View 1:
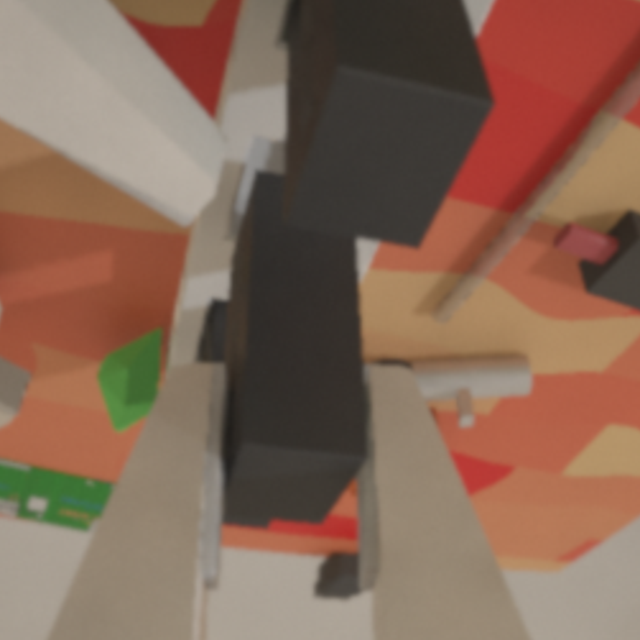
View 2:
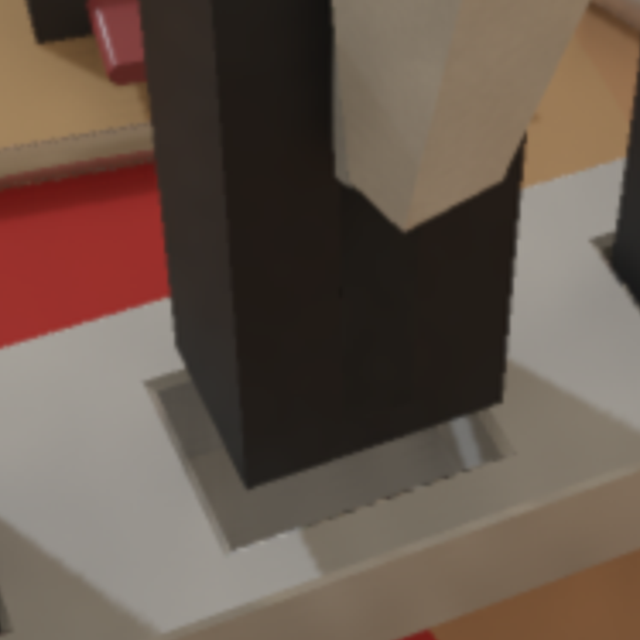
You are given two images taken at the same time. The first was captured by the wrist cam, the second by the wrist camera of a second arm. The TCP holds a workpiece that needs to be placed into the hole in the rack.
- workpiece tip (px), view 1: (289, 223)
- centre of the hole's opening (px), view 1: (290, 199)
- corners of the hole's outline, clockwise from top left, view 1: (253, 139), (360, 159), (322, 253), (227, 237)
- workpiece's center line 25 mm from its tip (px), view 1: (287, 326)
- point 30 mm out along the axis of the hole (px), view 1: (289, 320)
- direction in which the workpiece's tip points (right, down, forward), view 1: [-0.01, -0.82, 0.58]
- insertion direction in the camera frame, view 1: [-0.01, -0.82, 0.58]
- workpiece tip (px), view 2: (337, 376)
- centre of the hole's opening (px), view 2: (327, 417)
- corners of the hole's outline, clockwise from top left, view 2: (154, 385), (413, 302), (503, 449), (231, 545)
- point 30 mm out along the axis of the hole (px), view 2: (322, 190)
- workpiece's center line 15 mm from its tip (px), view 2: (336, 265)
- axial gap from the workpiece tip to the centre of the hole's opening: 5 mm
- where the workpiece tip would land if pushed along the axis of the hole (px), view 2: (338, 413)
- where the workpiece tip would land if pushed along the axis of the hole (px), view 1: (289, 203)
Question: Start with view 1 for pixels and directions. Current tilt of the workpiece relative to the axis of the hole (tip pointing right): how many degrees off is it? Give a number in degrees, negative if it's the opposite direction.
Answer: 0
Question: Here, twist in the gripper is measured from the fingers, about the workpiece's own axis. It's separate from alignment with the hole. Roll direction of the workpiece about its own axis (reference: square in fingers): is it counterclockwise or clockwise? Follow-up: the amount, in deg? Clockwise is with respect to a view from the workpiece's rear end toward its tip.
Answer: 13 degrees clockwise
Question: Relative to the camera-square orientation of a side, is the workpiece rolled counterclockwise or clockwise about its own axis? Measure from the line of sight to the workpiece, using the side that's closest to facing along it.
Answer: clockwise
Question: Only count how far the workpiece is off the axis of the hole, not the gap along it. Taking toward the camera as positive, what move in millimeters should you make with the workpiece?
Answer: 1 mm
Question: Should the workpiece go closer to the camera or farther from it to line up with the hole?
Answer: Closer
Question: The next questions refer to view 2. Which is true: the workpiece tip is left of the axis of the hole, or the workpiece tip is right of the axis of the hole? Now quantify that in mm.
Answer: 1 mm right
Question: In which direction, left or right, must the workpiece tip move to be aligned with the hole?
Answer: left
